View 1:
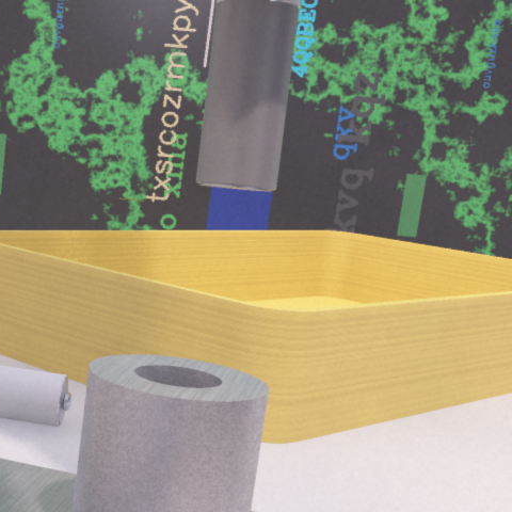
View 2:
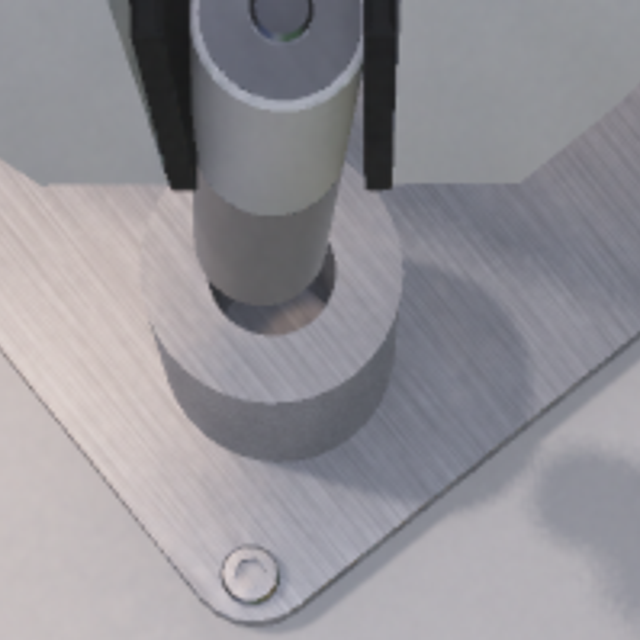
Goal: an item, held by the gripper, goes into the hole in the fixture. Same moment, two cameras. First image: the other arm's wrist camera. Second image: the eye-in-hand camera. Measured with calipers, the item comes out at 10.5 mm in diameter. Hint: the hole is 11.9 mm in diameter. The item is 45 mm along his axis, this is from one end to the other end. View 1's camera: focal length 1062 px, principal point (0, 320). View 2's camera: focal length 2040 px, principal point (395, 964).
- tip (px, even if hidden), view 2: (260, 239)
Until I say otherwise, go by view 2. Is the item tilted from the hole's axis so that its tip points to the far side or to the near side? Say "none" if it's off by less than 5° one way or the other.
none
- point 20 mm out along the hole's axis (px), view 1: (197, 228)
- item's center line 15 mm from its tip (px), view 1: (249, 73)
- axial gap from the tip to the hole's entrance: 25.6 mm
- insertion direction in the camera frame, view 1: [-0.09, 0.98, 0.19]
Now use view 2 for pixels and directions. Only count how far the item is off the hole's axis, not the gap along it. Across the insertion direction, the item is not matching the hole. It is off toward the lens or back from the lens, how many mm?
Toward the lens, 5.6 mm.
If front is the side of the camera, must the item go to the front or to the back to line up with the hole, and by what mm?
To the back, 5.6 mm.
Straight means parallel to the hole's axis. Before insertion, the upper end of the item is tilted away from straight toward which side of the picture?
Right
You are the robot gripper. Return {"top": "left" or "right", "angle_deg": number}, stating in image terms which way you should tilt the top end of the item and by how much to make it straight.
{"top": "left", "angle_deg": 3}
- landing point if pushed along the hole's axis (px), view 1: (209, 374)
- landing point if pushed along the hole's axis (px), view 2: (270, 332)
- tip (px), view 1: (235, 188)
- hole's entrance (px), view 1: (177, 376)
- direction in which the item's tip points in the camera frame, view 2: [-0.09, -0.06, 0.99]
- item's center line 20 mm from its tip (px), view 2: (268, 155)
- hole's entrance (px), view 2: (271, 270)
